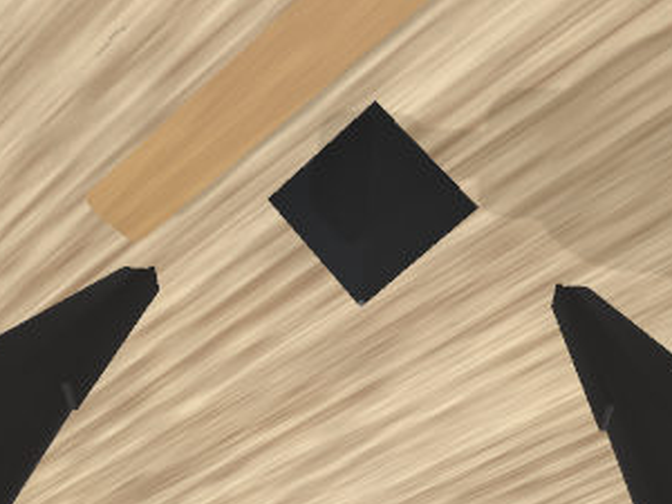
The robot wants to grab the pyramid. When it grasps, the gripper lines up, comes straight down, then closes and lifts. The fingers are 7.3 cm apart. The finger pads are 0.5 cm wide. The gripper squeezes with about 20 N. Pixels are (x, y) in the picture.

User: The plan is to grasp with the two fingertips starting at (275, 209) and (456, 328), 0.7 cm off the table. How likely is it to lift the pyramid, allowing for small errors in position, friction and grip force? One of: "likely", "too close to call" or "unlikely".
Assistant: too close to call
